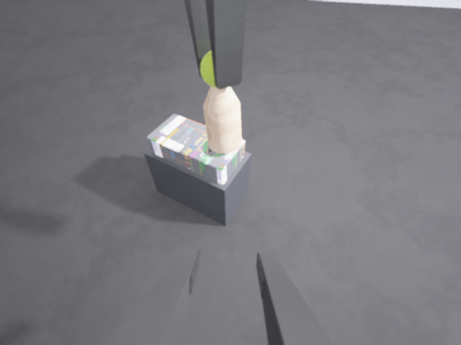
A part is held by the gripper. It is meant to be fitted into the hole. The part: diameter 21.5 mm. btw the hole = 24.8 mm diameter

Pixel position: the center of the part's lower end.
(225, 144)

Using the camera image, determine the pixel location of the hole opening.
(215, 147)

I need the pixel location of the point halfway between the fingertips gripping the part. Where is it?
(220, 81)

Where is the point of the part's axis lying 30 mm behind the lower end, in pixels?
(221, 99)

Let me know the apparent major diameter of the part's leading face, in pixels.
32 px

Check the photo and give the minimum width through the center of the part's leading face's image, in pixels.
16 px

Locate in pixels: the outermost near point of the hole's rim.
(215, 157)

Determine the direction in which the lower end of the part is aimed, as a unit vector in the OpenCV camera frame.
[0.06, 0.79, 0.61]

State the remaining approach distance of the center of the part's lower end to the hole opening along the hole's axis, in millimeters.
50.8 mm

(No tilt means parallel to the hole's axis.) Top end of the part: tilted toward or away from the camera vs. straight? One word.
away

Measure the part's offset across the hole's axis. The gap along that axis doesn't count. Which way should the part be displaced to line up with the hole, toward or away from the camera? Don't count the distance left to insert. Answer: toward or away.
away

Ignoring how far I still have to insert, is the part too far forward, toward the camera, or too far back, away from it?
It's too far forward.

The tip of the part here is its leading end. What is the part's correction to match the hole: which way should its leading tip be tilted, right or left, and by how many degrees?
Left, 3 degrees

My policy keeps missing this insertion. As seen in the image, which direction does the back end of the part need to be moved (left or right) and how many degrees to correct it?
Right, 3 degrees

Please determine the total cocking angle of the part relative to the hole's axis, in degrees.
12°
